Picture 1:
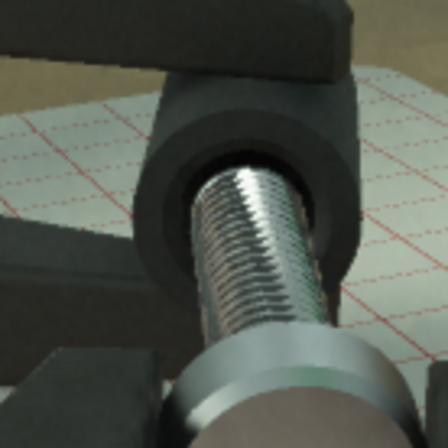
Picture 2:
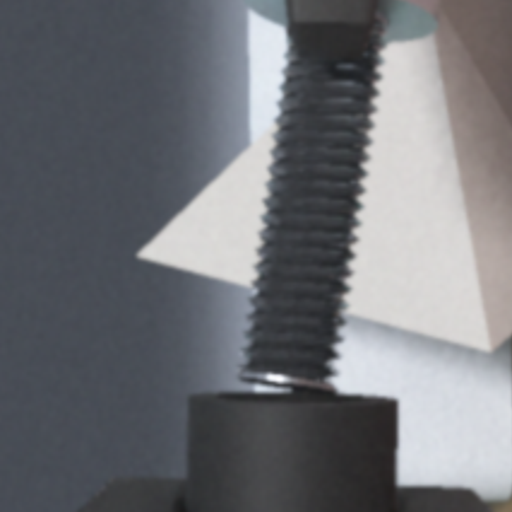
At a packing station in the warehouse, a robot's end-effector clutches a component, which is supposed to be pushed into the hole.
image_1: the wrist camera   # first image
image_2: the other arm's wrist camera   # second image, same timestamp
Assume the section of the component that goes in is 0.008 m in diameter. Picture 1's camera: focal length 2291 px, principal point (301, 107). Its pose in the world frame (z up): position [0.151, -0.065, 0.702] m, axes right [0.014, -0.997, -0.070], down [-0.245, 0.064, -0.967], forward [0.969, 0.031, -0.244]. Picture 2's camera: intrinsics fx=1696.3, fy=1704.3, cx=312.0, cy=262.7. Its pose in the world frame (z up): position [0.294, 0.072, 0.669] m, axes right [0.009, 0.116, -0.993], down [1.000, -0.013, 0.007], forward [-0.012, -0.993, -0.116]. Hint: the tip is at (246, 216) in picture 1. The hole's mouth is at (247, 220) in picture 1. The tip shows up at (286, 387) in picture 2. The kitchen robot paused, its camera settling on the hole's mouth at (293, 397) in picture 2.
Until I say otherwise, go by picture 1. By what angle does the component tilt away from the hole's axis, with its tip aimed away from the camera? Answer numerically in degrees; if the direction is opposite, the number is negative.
-7
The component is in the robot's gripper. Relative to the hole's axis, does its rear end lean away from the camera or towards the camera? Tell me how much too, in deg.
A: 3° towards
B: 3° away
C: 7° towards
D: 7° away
D
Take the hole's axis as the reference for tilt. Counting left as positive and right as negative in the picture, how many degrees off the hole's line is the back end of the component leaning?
-7°
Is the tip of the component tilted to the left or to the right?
The tip is tilted to the left.
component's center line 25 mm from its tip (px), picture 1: (280, 402)
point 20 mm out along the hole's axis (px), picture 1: (235, 325)
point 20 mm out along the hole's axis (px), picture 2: (298, 131)
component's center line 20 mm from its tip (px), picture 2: (324, 129)
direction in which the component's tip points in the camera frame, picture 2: [-0.14, 0.98, -0.13]
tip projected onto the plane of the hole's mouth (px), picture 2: (286, 397)
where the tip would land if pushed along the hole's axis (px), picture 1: (247, 212)
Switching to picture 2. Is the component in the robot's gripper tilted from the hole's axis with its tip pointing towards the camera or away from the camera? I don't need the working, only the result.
towards
